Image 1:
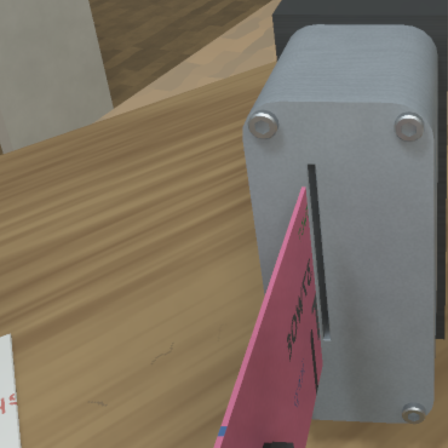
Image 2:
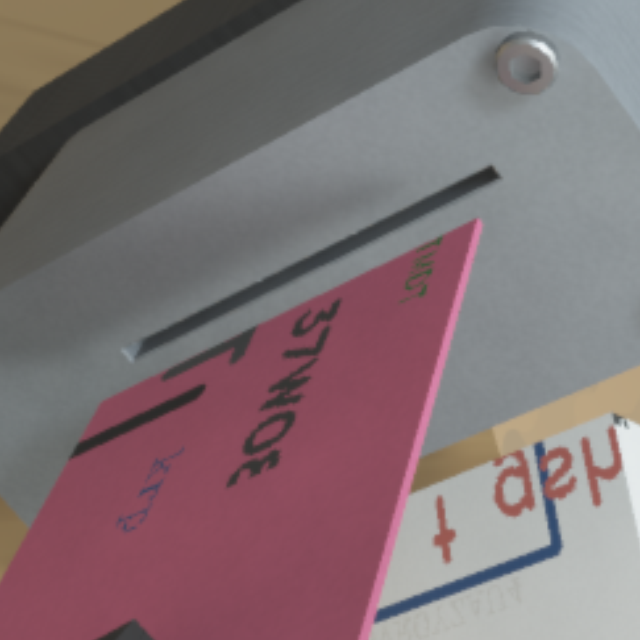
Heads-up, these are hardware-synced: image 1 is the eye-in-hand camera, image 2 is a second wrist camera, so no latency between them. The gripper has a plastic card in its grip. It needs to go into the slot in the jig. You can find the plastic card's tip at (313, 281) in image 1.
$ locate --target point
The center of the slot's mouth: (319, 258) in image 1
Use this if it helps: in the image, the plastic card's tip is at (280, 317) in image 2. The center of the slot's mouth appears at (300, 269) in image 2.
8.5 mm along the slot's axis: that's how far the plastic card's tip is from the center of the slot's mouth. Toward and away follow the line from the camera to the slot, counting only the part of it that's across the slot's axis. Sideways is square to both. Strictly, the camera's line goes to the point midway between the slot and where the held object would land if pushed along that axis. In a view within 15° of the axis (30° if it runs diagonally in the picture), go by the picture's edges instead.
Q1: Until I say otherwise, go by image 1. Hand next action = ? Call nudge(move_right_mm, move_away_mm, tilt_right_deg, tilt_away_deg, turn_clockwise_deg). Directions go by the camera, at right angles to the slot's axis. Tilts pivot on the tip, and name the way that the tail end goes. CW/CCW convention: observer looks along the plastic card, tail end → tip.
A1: nudge(0.1, 0.2, 0, 0, 0)
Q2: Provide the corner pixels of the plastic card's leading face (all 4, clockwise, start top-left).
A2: (302, 192), (306, 192), (322, 360), (319, 359)
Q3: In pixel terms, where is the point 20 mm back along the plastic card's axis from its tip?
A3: (296, 347)
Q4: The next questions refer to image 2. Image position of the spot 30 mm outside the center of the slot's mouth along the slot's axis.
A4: (215, 462)
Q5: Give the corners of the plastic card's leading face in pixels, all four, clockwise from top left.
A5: (110, 396), (467, 221), (472, 228), (115, 401)
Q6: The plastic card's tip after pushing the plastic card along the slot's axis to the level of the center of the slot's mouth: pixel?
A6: (302, 268)
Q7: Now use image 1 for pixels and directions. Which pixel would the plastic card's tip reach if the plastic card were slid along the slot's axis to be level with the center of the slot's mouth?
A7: (319, 257)
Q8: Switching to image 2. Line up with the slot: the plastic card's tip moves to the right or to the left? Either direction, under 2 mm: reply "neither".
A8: neither
